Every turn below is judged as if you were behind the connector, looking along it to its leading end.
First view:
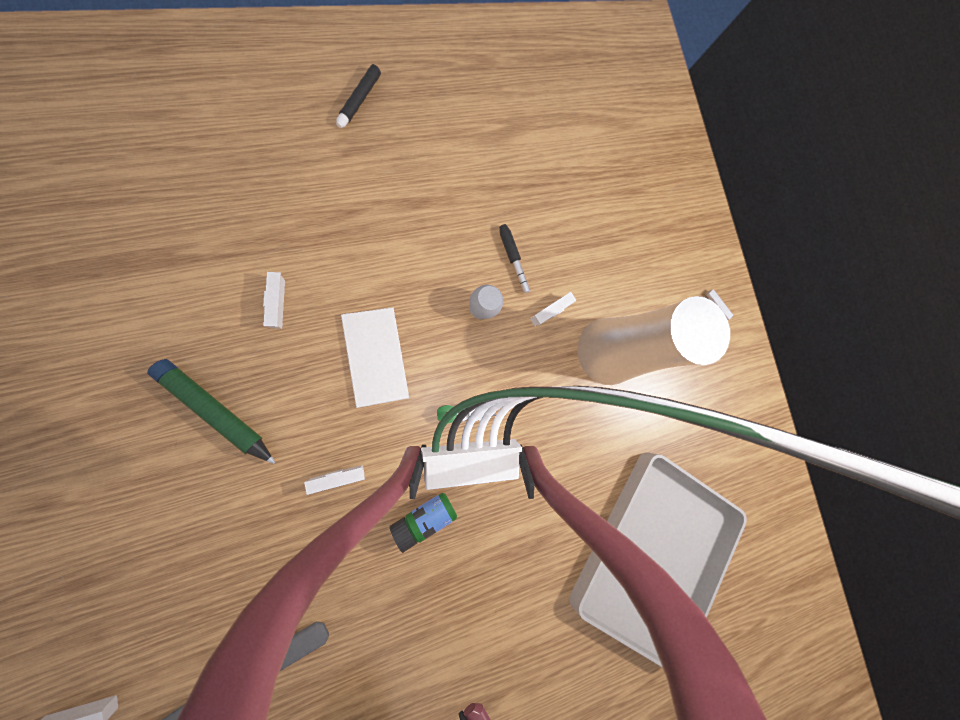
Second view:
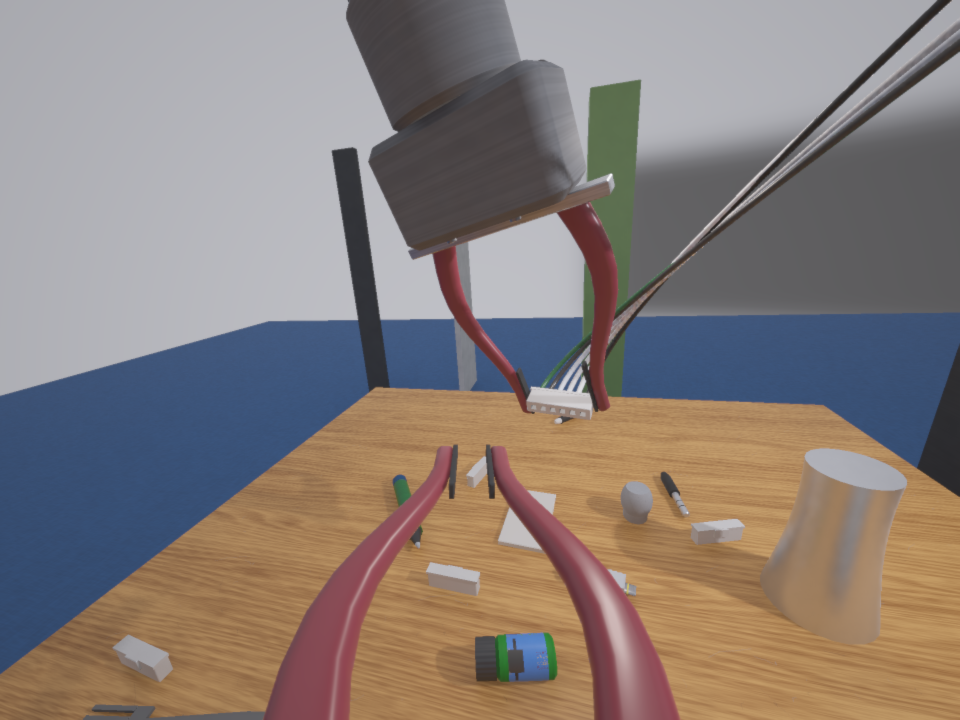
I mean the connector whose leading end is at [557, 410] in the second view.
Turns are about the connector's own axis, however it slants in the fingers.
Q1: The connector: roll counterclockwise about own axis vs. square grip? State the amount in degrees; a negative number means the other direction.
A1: 13.2
